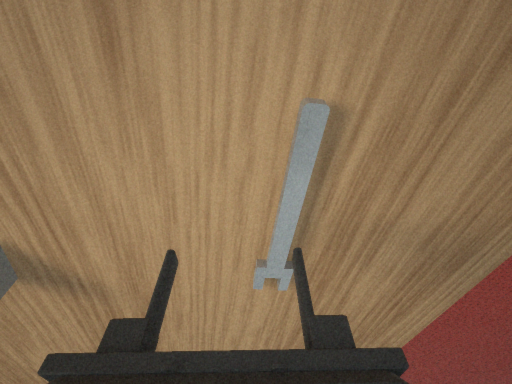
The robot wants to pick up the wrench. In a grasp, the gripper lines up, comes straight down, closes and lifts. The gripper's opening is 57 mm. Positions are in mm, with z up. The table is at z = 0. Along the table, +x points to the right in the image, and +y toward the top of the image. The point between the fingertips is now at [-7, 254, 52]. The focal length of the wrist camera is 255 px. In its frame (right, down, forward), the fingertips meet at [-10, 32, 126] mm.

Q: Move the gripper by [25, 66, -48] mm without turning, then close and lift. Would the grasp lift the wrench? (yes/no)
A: no

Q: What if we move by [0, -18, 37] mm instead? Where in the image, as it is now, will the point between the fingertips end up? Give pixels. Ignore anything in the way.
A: [232, 353]
